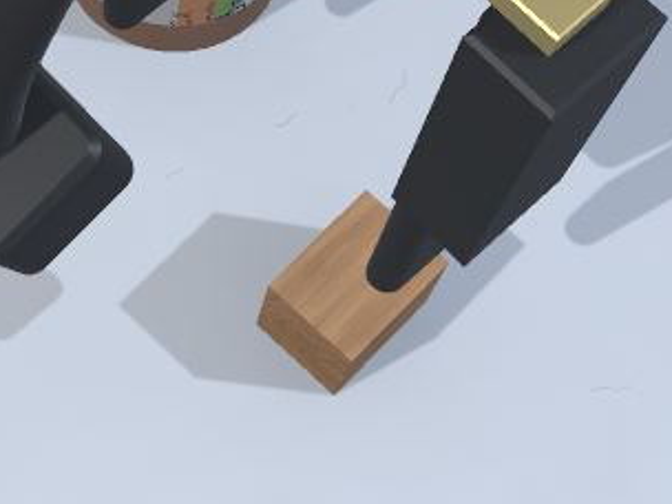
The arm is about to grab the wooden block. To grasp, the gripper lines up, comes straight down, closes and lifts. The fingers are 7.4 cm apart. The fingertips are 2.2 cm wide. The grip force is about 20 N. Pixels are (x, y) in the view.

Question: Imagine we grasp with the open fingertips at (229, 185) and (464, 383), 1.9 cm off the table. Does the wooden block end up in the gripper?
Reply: Yes
